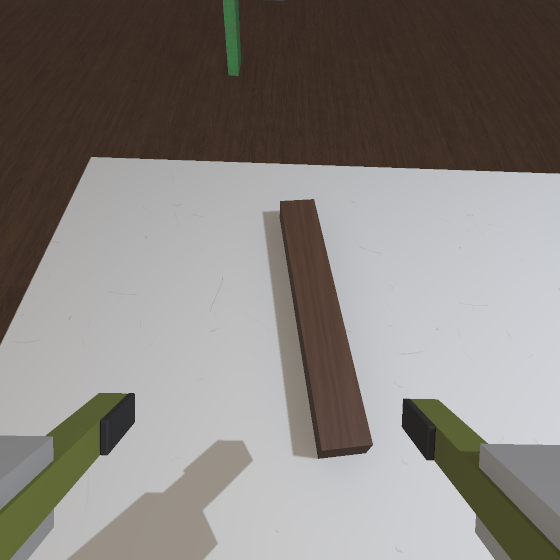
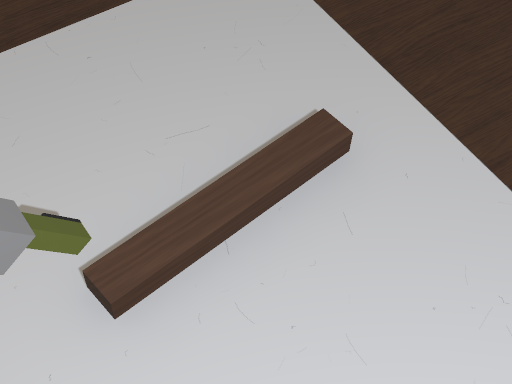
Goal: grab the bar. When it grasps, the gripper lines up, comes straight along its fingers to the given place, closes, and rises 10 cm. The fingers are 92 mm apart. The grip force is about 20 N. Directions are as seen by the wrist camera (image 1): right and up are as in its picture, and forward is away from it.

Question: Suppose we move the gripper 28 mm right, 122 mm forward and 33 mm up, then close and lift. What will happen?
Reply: It's held firmly, and lifts cleanly.
